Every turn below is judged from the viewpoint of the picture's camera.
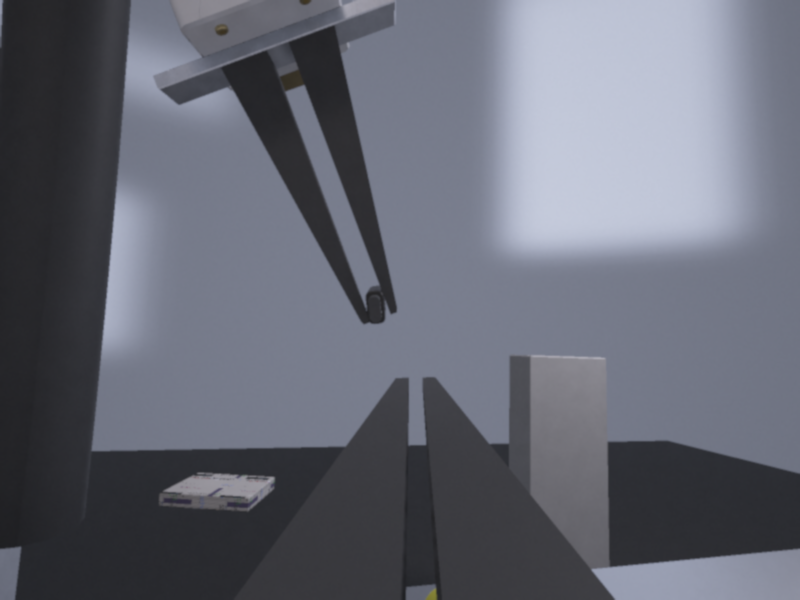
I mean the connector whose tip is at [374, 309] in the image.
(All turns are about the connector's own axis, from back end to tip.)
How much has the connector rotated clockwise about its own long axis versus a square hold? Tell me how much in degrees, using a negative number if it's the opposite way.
+14
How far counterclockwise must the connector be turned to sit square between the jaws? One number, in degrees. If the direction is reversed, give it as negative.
+14
